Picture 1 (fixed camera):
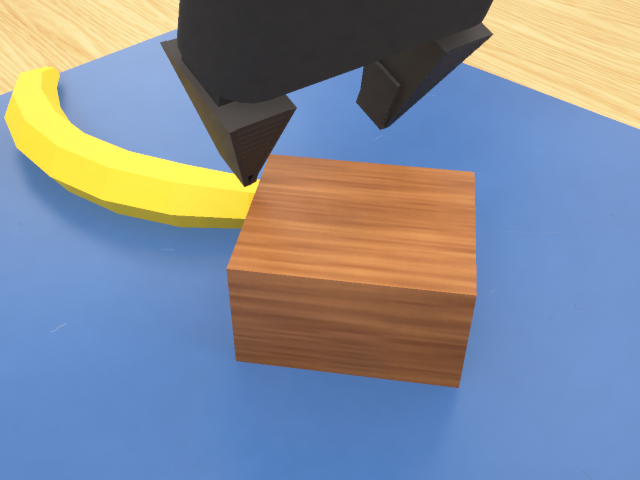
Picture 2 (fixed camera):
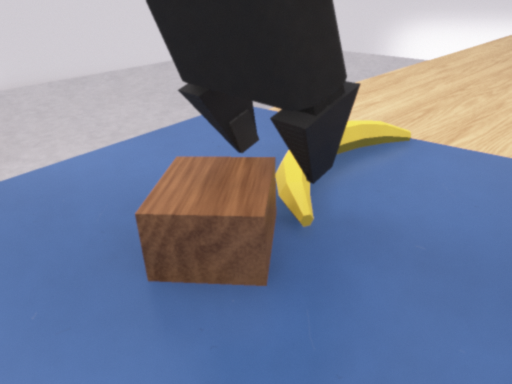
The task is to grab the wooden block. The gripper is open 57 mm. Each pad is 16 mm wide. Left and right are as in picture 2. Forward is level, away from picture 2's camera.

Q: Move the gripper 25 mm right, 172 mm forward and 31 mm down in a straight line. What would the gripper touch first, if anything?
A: The banana
